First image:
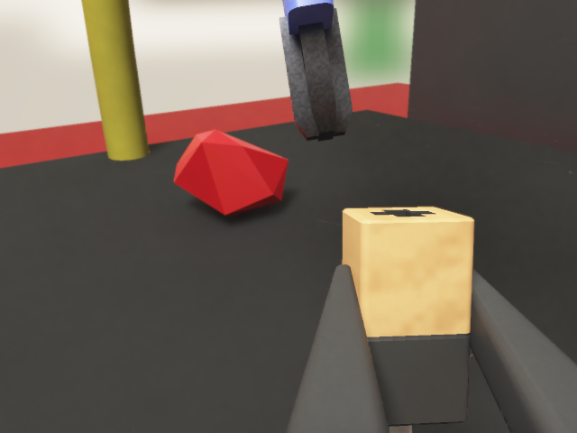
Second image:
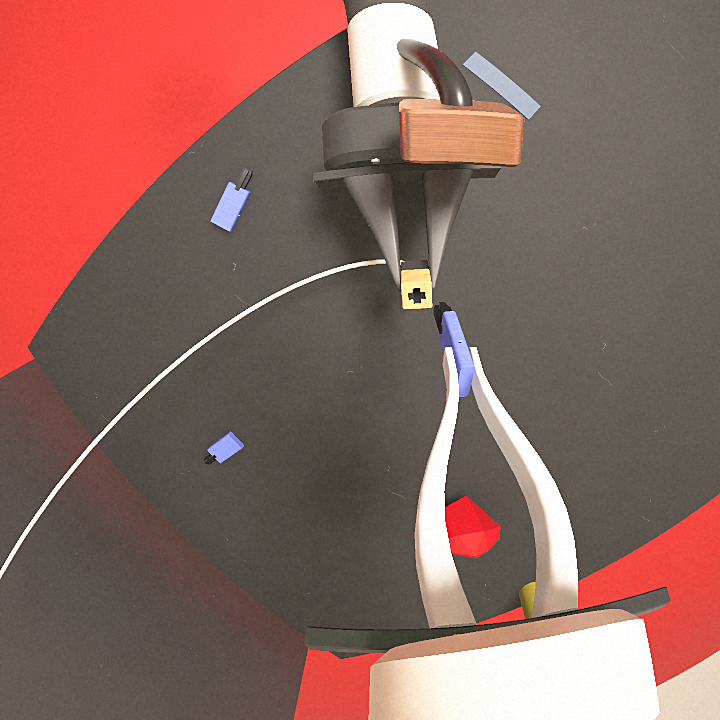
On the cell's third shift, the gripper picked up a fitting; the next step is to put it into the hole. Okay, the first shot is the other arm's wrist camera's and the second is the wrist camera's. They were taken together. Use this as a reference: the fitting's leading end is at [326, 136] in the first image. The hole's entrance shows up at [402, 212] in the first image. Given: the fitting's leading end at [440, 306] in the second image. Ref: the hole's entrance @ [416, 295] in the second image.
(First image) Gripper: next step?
Swing the fitting's back end 9° right and 9° towards the camera, pivoting on its leading end. Roll it 5° counterclockwise, as seen from its back end. Move the fitting 11.9 mm right and 2.1 mm away from the camera. Then slide it straight in.
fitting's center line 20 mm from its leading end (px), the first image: [306, 11]
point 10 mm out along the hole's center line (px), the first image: [403, 149]
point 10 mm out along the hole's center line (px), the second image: [417, 304]
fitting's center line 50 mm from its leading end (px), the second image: [463, 379]
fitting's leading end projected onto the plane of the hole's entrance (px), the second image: [438, 295]
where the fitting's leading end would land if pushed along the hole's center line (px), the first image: [326, 214]

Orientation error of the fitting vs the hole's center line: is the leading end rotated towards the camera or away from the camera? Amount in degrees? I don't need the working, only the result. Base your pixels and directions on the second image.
towards, 12°

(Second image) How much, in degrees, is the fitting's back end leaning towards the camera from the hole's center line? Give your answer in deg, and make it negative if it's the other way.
-12

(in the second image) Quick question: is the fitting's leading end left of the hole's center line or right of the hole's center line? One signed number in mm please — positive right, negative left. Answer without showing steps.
12.0

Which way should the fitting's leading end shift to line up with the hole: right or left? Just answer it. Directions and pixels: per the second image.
left
